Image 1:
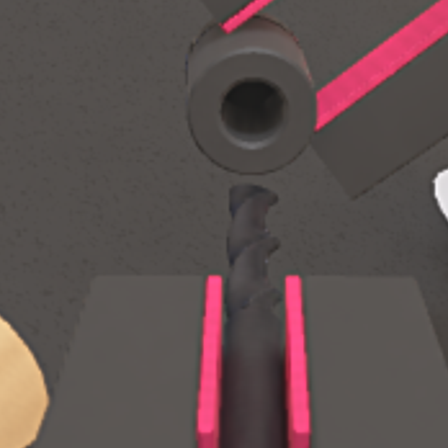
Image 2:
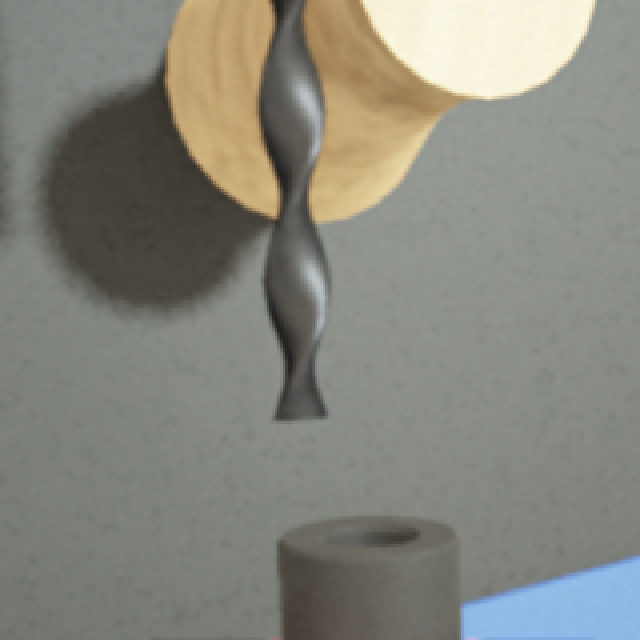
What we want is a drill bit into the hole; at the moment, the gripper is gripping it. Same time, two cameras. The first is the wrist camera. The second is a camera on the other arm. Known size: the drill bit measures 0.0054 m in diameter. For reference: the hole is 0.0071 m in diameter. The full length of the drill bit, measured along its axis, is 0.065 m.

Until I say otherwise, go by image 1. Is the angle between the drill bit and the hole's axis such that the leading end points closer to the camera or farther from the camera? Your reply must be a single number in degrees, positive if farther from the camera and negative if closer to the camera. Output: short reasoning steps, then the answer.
If it were straight, the drill bit would be seen about 18° from end-on
It's seen about 19° from end-on
Its back end leans 19 - 18 = 1° farther from the camera, so its leading end points closer to the camera
Answer: -1
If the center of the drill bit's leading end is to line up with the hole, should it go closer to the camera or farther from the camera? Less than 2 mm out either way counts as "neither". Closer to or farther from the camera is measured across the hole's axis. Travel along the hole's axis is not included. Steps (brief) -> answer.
Image 1: leading end at (253, 195), hole at (252, 113)
Image 2: leading end at (300, 418), hole at (369, 535)
Let g be the gap along the axis, d the offset away from image 1's camera, and s the offset to the right in image 1
s ≈ -1.3 mm
In image 1 it looks 8.7 mm out along the axis: 0.26 g + 0.97 d + 0.01 s = 8.7
In image 2 it looks 9.5 mm out along the axis: 0.97 g + 0.11 d - 0.2 s = 9.5
Solving: g = 8.8 mm, d = 6.6 mm
Answer: closer
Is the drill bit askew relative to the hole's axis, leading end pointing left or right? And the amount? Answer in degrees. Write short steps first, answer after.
Leading end at (253, 195)
50 mm back along its center line: (253, 407)
If it were straight, that would be at (281, 388)
The difference has a component of 31.1 px left
At about 12.8 px/mm, that's 31.1 / 12.8 = 2.4 mm
Its back end leans asin(2.4 / 50) = 3° that way, so its leading end points right
Answer: right, 3°
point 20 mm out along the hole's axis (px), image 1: (261, 164)
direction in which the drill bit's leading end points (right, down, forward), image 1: [0.03, -0.30, 0.95]
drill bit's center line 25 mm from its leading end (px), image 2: (291, 97)
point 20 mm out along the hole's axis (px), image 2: (363, 279)
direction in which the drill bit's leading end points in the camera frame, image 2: [0.02, 0.98, 0.19]
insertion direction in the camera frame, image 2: [0.02, 0.97, 0.24]
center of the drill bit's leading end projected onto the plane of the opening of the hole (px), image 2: (304, 524)
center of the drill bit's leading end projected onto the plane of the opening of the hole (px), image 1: (250, 171)
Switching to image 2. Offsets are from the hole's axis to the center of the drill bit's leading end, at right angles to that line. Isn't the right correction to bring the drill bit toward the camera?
Yes
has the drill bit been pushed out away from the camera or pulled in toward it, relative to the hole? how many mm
pushed out away from the camera, 4.4 mm
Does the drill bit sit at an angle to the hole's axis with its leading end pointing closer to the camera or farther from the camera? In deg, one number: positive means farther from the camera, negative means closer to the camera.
-3
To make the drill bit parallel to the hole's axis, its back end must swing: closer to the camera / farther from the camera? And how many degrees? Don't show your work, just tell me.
closer, 3°
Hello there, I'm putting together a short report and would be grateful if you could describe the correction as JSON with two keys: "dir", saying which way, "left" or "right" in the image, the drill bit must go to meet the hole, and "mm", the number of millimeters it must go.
{"dir": "right", "mm": 5.2}
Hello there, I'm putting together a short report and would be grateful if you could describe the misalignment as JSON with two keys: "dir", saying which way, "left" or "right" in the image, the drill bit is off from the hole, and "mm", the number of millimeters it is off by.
{"dir": "left", "mm": 5.2}
